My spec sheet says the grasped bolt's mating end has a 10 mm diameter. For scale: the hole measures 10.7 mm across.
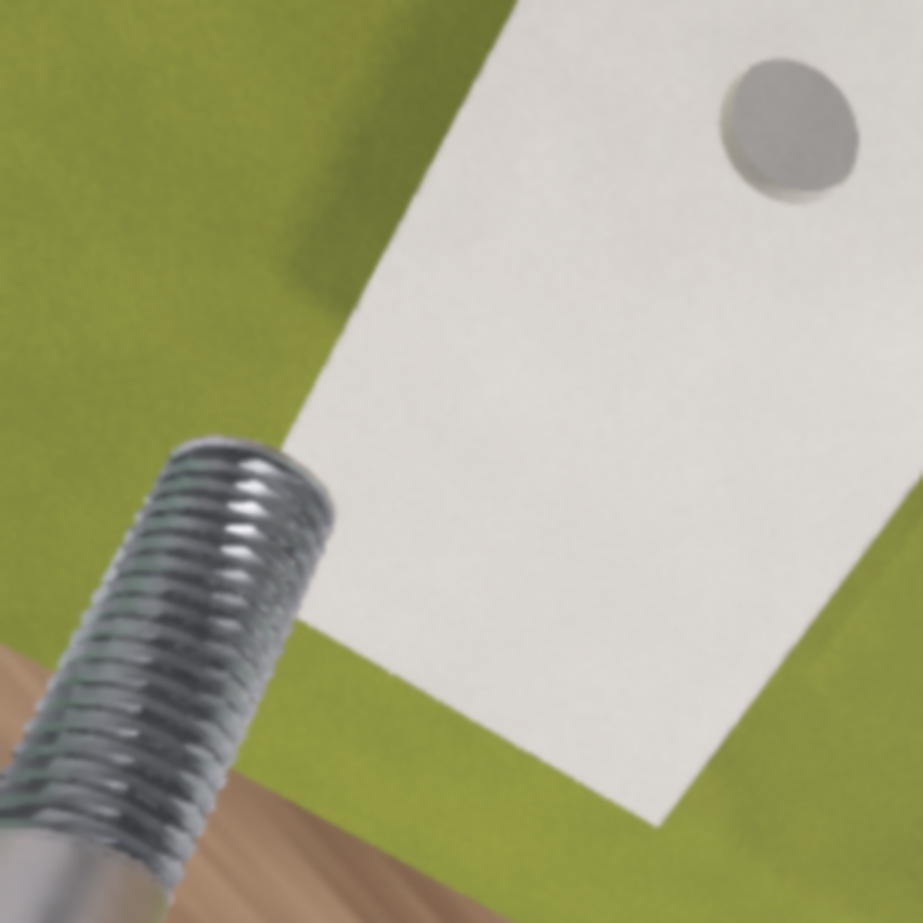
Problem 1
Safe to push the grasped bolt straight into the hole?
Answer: Not yet. Tilt the grasped bolt's rear end 23.1 degrees up in the image, pivoting on its tip. Move the grasped bolt 27.6 mm right and 14.3 mm up in the image. Then slide it straight in.
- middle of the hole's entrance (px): (789, 133)
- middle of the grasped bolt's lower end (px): (255, 488)
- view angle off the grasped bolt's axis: 52.8 degrees
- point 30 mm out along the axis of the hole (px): (684, 231)
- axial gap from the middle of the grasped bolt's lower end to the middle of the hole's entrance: 36.6 mm
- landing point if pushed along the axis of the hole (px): (474, 316)
